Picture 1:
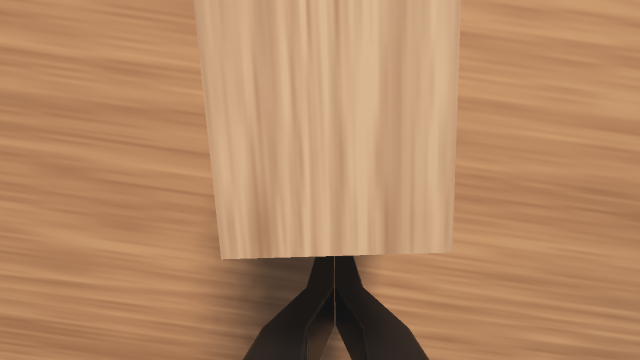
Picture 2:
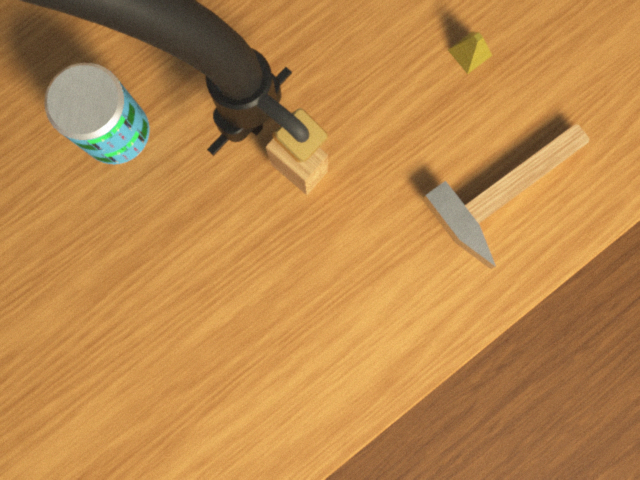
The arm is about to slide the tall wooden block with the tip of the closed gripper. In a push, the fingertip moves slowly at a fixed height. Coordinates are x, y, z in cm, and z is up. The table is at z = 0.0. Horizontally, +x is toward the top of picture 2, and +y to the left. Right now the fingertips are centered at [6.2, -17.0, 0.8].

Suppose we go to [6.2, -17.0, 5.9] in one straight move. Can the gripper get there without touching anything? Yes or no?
Yes
